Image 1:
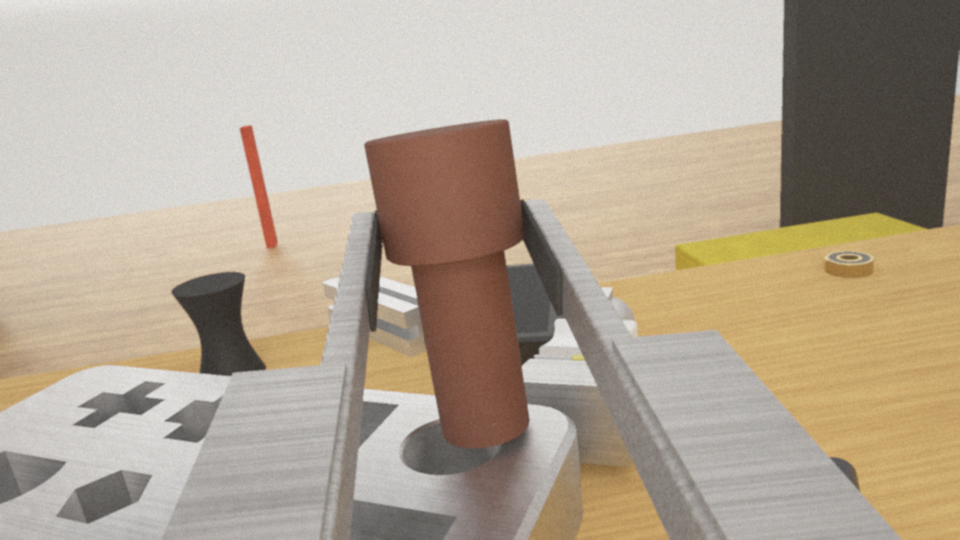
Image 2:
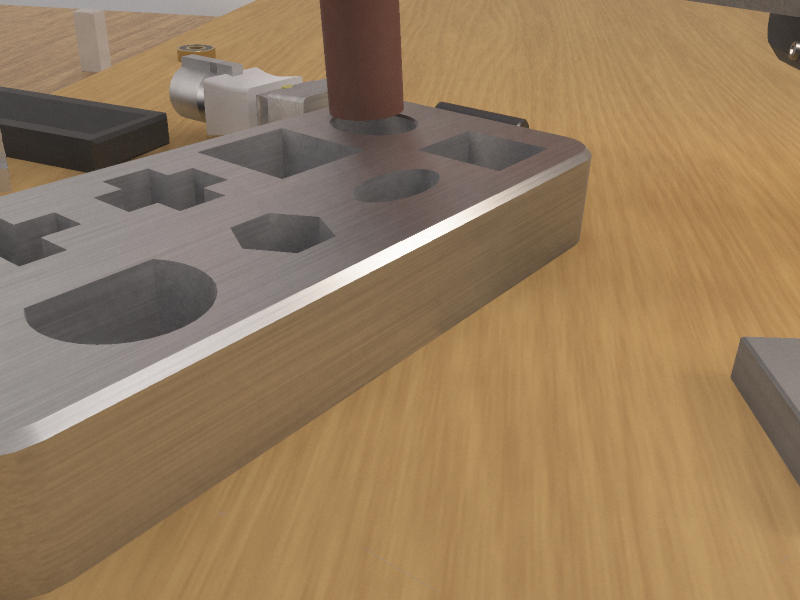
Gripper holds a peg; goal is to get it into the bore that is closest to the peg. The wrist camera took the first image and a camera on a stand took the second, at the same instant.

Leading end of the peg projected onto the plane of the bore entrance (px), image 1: (486, 428)
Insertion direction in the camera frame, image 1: [0.12, 0.94, 0.31]

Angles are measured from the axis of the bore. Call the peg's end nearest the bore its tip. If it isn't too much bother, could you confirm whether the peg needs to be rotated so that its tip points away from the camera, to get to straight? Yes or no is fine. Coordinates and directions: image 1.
Yes

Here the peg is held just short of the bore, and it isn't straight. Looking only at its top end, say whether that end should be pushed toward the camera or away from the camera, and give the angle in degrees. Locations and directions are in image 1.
Toward the camera, 4°

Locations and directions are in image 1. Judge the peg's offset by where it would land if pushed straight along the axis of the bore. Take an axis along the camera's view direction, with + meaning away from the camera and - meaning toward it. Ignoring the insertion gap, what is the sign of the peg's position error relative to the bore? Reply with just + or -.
+

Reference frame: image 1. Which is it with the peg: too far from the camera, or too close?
Too far from the camera, 4 mm.
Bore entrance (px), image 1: (450, 443)
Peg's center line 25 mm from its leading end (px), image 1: (470, 332)
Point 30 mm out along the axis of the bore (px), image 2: (375, 13)
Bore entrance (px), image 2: (374, 122)

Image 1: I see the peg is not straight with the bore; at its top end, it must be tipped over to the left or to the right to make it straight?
It must be tipped to the right.

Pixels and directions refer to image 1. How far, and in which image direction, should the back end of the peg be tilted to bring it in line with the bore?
2° to the right
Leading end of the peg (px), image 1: (485, 425)
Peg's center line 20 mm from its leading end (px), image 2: (362, 41)
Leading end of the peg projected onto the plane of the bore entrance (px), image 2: (366, 113)
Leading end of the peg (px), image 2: (366, 110)
